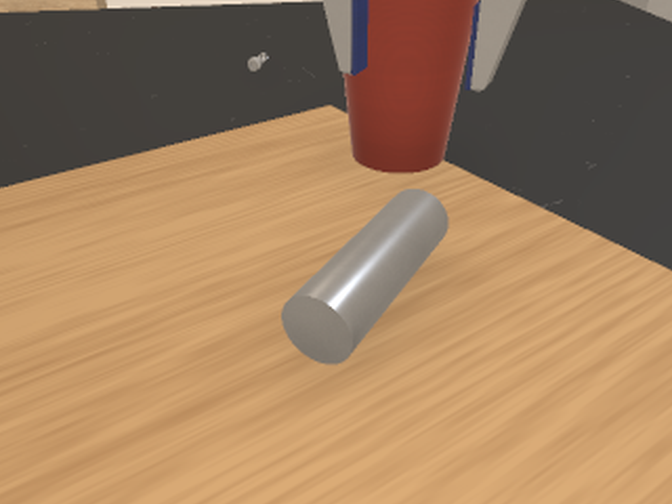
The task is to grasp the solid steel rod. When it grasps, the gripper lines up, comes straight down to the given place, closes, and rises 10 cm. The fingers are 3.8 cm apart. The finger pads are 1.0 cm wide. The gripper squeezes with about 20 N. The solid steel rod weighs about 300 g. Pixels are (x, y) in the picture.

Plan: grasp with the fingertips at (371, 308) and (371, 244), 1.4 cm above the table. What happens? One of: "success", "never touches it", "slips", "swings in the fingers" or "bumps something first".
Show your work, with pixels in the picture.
Way in: a finger hits the solid steel rod at (385, 218).
Answer: bumps something first
